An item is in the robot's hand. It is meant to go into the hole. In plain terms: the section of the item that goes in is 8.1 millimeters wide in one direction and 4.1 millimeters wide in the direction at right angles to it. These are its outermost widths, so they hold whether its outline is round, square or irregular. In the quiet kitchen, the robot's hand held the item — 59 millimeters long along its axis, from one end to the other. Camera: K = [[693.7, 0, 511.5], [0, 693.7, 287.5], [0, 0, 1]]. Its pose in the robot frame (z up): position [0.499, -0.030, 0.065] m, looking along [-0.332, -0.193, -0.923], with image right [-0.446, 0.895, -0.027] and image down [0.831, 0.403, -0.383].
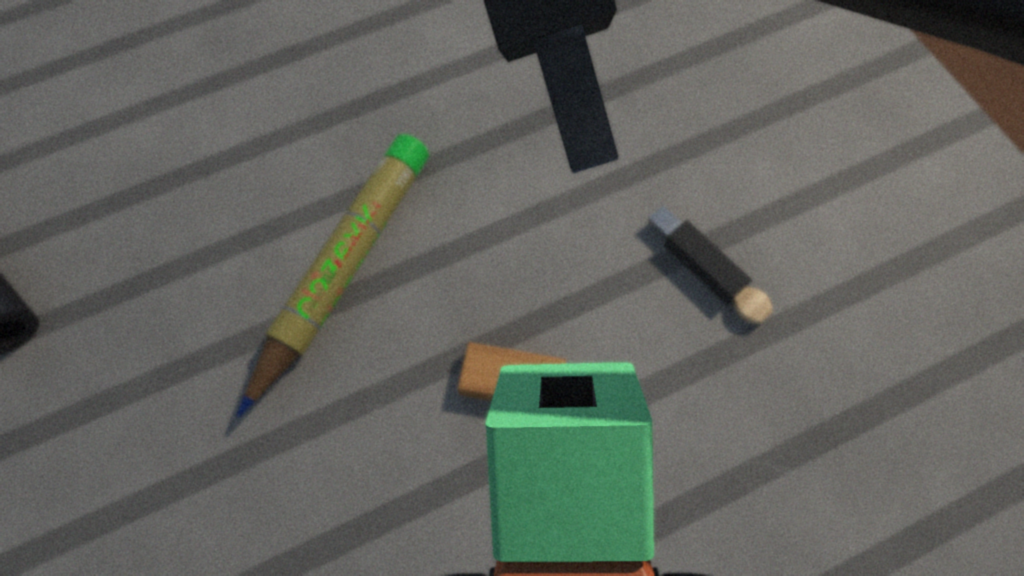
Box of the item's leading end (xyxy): [571, 156, 618, 173]

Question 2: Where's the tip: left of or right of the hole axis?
Right
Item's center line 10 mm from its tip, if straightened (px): (590, 47)

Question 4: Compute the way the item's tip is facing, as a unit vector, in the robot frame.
[0.58, 0.61, -0.54]
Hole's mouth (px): (567, 390)
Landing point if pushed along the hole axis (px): (598, 390)

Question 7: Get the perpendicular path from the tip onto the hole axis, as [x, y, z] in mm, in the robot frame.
[1.3, -2.7, -0.2]

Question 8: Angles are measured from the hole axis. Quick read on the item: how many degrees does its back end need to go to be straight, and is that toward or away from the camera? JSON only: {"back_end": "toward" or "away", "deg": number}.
{"back_end": "away", "deg": 3}

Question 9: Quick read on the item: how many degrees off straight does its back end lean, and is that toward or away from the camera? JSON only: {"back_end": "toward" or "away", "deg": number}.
{"back_end": "toward", "deg": 3}
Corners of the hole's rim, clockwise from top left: (541, 376), (592, 375), (597, 407), (538, 408)
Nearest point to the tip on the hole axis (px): (559, 166)

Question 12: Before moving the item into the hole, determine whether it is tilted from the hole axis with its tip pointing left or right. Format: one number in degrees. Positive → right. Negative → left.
15

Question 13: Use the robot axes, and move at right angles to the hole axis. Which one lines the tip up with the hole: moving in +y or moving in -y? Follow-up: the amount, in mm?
-y, 2.7 mm

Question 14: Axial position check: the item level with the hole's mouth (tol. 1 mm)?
No
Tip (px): (593, 164)
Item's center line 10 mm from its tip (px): (561, 52)
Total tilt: 15 degrees
